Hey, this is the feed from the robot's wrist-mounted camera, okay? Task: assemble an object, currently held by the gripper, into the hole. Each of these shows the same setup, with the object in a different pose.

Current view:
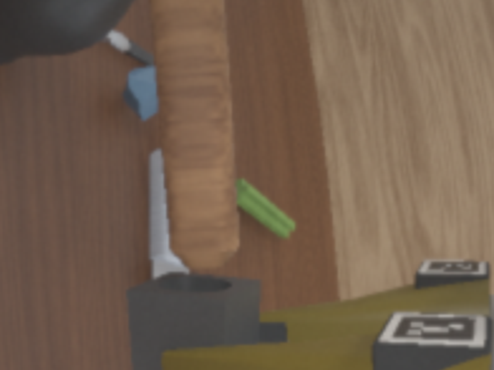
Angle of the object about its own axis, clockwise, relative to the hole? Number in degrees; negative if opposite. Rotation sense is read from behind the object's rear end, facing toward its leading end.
-24
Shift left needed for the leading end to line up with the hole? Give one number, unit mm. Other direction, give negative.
2.5
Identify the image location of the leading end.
(205, 264)
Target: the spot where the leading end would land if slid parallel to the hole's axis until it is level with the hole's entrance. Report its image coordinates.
(205, 279)

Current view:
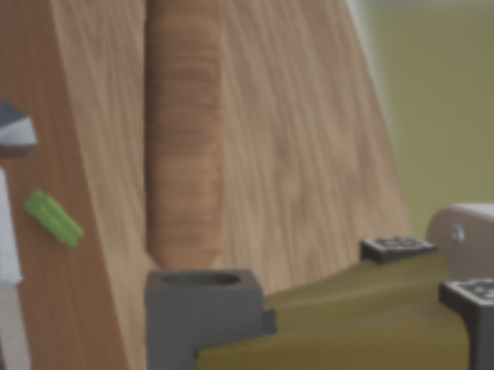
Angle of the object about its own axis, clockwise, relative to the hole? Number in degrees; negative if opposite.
1
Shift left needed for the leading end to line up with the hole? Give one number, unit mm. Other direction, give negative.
-3.6
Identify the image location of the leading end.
(184, 269)
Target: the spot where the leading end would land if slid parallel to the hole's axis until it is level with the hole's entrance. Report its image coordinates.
(184, 284)

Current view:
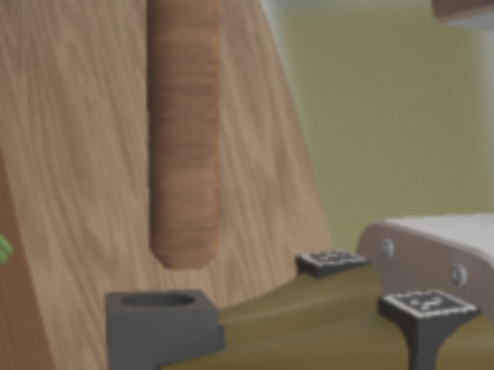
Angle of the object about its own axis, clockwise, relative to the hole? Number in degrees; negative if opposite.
-2
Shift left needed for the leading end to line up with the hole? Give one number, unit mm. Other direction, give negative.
5.9
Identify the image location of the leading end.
(184, 266)
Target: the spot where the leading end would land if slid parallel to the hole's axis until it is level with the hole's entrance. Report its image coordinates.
(184, 300)

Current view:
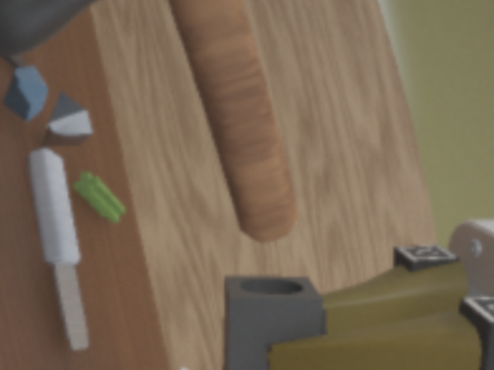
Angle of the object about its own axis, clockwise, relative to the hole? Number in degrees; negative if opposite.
-6
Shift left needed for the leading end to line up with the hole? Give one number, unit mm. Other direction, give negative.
-0.4
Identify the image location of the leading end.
(272, 234)
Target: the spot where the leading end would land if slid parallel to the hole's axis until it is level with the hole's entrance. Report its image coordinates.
(270, 284)
